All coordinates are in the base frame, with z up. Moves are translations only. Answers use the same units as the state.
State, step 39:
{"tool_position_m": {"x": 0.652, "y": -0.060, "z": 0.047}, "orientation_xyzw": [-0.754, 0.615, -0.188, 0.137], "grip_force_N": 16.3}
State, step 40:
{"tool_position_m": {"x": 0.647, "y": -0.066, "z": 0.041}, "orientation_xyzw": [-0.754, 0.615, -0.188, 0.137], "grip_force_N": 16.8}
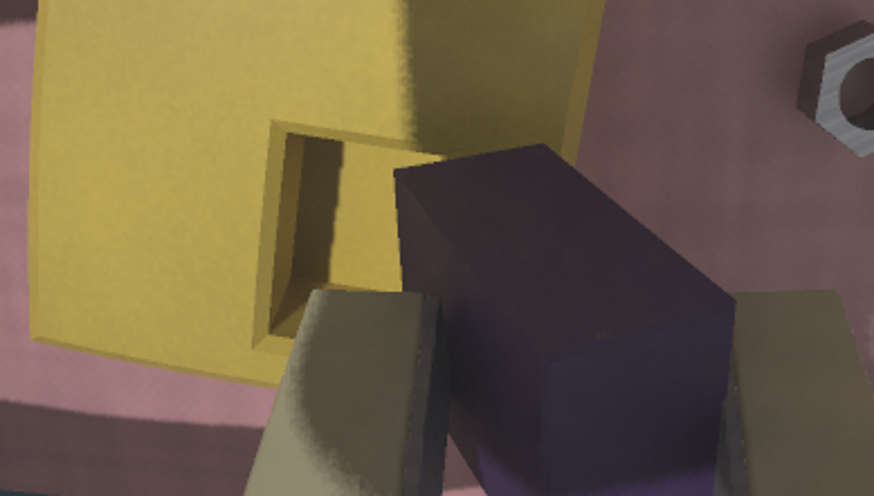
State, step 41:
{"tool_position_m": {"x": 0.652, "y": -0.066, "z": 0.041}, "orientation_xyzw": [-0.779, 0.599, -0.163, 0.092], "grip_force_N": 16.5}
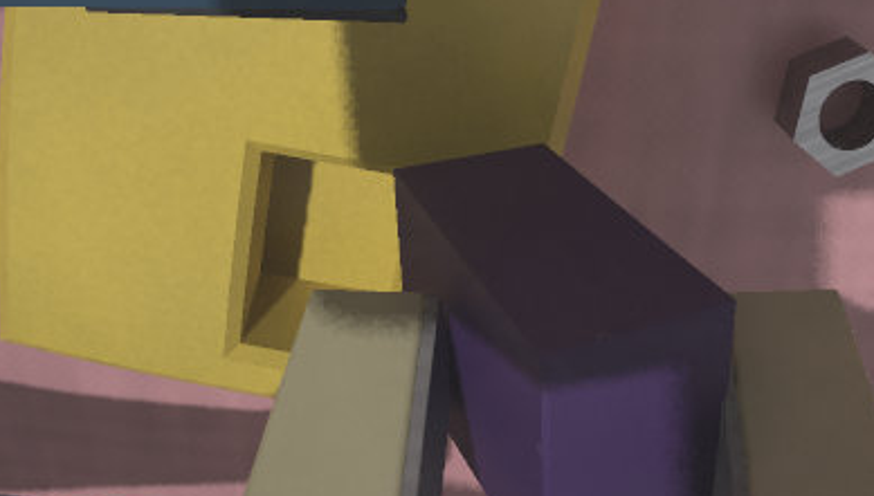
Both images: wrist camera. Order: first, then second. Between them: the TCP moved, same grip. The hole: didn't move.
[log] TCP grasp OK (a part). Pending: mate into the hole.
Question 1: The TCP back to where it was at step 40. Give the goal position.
{"x": 0.647, "y": -0.066, "z": 0.041}
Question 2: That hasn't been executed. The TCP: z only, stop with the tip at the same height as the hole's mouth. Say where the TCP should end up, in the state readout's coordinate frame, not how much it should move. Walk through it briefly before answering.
Now at {"x": 0.652, "y": -0.066, "z": 0.041}
Move by {"x": 0.000, "y": 0.000, "z": -0.006}
x: 0.652 + 0.000 = 0.652
y: -0.066 + 0.000 = -0.066
z: 0.041 - 0.006 = 0.035
Final answer: {"x": 0.652, "y": -0.066, "z": 0.035}
